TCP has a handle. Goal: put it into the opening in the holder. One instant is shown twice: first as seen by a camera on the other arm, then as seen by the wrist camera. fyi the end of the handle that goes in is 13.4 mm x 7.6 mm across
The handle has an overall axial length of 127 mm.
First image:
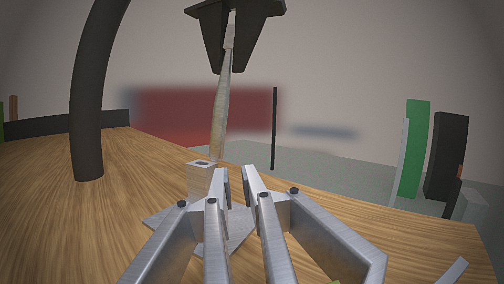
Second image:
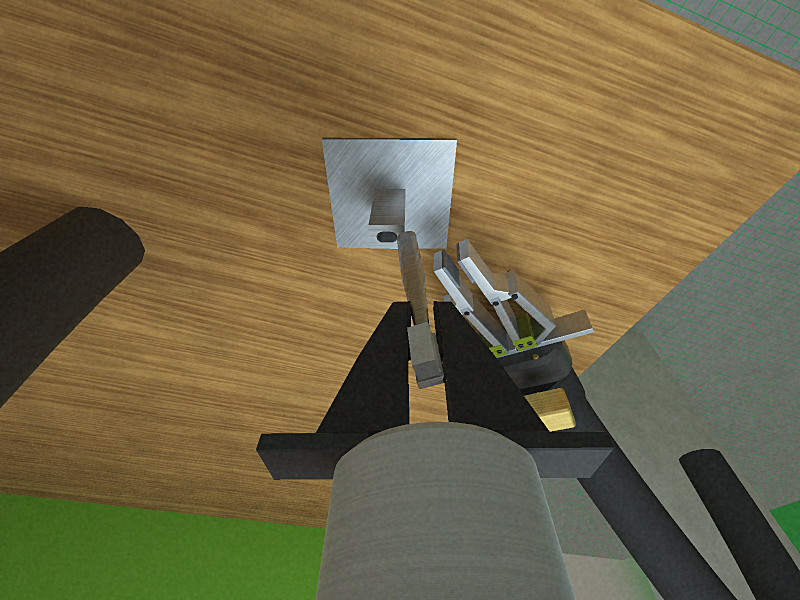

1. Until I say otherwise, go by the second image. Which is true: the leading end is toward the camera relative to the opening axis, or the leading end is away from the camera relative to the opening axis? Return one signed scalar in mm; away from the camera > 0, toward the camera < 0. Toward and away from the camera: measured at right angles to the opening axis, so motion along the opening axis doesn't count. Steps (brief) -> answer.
The second image: leading end at (405, 234), opening at (386, 237)
The first image: leading end at (215, 161), opening at (201, 163)
Let g be the gap along the axis, d the offset away from the second image's camera, and s the offset to the right in the second image
s ≈ 13.0 mm
In the second image it looks -3.0 mm out along the axis: 0.52 g + 0.86 d - 0.04 s = -3.0
In the first image it looks 1.5 mm out along the axis: 0.96 g - 0.2 d - 0.2 s = 1.5
Solving: g = 3.3 mm, d = -4.9 mm
So: -4.9

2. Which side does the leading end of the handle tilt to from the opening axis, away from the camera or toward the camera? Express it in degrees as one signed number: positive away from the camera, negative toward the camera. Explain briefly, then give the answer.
Leading end at (405, 234)
50 mm back along its center line: (412, 274)
If it were straight, that would be at (405, 279)
The difference has a component of 4.9 px toward the camera
At about 1.4 px/mm, that's 4.9 / 1.4 = 3.5 mm
Its rear end leans asin(3.5 / 50) = 4° that way, so its leading end points away from the camera
So: +4

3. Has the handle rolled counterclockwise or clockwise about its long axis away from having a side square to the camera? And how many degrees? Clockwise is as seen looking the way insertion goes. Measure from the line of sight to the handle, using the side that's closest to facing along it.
Counterclockwise, 9°

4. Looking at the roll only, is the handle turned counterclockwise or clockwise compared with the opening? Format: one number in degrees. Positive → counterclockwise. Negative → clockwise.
+18

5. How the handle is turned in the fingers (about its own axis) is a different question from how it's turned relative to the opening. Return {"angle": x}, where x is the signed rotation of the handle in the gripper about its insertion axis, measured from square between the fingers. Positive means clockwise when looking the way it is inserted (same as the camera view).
{"angle": -18}
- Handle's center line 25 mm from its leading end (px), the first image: (218, 133)
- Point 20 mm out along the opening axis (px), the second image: (385, 253)
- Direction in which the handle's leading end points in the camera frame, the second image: [-0.07, -0.59, 0.80]
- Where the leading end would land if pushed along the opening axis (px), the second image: (405, 232)
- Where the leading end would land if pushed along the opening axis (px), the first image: (215, 164)
